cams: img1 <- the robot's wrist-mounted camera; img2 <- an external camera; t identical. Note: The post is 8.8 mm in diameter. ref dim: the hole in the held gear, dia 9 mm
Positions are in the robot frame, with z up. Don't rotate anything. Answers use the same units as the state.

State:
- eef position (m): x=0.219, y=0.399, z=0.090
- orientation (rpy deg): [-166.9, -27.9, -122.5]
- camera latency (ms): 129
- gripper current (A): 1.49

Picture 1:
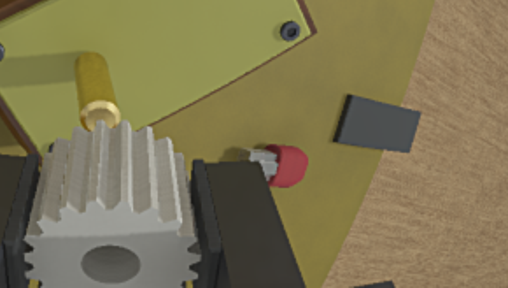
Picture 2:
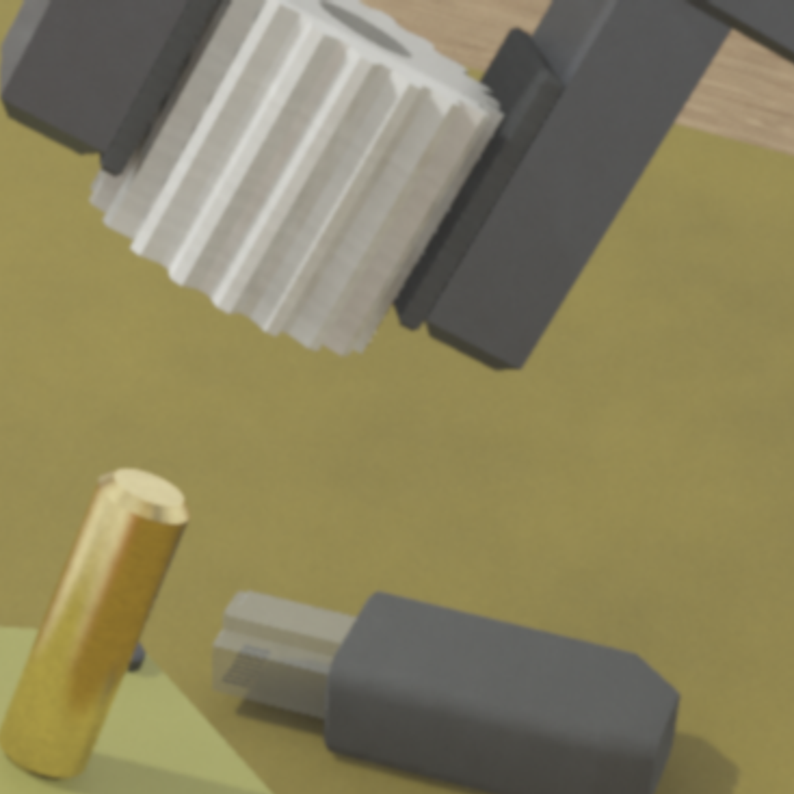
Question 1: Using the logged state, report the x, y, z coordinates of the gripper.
x=0.219, y=0.399, z=0.090
